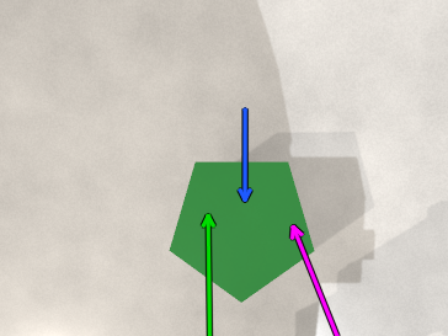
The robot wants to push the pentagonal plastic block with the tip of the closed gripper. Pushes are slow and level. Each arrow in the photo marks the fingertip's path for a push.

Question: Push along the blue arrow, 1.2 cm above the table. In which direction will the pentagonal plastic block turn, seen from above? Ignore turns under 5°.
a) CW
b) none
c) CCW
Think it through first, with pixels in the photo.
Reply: The push goes from [245, 109] to [245, 199].
In the photo, it goes mostly down.
The center of mass is at [243, 227].
The push's line passes through the center of mass.
Pushing down, through the center of mass, slides it with almost no turn.
Answer: b
